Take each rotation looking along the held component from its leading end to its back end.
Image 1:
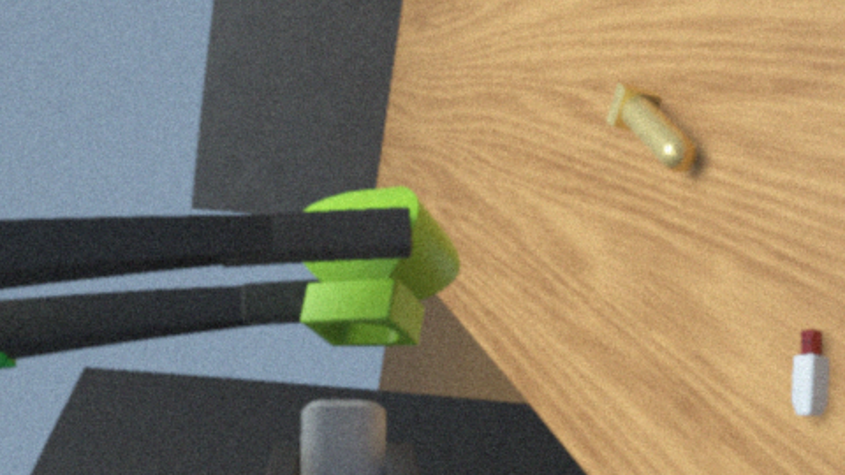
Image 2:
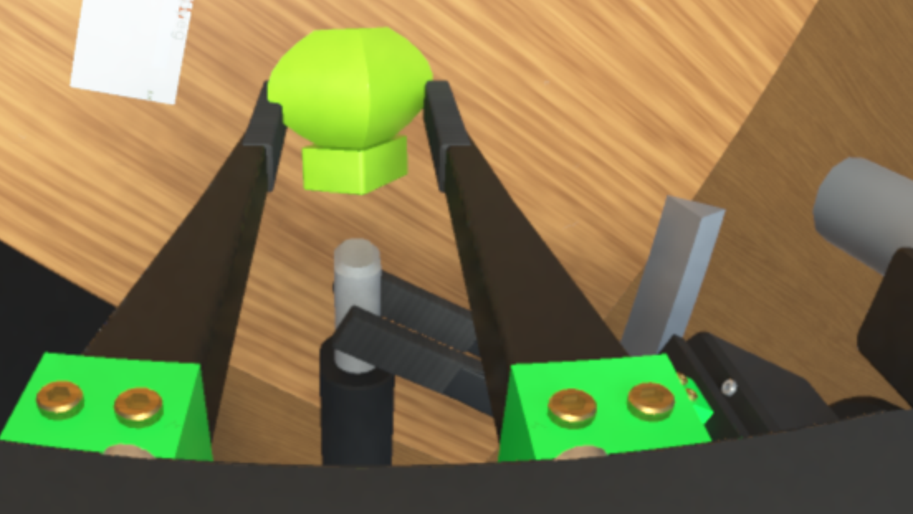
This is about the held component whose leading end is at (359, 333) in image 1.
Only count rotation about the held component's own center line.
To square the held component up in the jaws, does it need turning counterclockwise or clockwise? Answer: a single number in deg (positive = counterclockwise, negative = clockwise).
-28.3
